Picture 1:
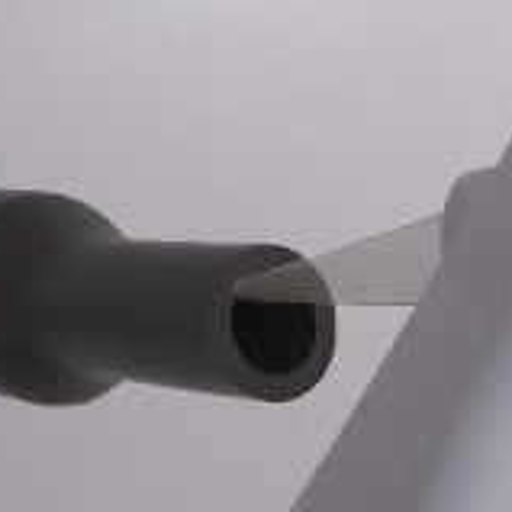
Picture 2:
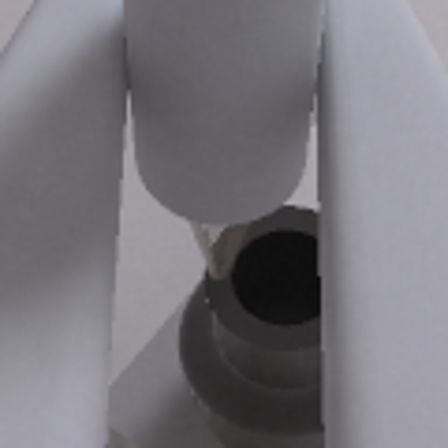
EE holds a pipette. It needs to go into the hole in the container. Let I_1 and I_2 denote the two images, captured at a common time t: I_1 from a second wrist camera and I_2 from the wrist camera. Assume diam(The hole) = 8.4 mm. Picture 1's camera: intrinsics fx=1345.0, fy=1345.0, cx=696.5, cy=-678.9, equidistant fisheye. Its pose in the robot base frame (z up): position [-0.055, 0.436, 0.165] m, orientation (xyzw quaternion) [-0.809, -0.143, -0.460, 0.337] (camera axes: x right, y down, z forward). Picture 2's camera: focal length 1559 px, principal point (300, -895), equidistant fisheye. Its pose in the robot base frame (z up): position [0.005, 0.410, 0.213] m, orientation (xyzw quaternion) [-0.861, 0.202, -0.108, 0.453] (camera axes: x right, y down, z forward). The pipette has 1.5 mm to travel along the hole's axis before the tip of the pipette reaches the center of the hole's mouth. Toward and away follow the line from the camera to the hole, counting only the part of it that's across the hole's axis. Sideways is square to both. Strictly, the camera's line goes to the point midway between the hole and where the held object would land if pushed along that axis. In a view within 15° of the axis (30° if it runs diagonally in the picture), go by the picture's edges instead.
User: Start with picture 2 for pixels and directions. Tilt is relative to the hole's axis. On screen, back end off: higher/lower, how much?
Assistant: Higher, 10°
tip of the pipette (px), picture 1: (240, 289)
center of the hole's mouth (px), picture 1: (274, 323)
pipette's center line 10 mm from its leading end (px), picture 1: (347, 276)
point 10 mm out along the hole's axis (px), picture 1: (370, 328)
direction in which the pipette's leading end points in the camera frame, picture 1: [-0.88, 0.44, 0.18]
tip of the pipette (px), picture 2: (218, 271)
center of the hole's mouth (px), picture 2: (285, 277)
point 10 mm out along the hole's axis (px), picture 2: (285, 250)
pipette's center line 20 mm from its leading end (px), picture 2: (220, 166)
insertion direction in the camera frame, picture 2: [0.00, 0.82, 0.57]
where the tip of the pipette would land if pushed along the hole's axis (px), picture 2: (219, 275)
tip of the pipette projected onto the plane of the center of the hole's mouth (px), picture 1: (226, 288)

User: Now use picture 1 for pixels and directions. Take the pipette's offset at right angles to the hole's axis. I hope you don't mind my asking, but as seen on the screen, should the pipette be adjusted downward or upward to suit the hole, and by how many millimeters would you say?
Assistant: Downward, 2.5 mm

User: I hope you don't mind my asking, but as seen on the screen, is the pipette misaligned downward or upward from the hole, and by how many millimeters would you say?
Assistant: Upward, 2.5 mm

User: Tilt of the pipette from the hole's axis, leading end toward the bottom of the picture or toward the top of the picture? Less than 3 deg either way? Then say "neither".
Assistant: down
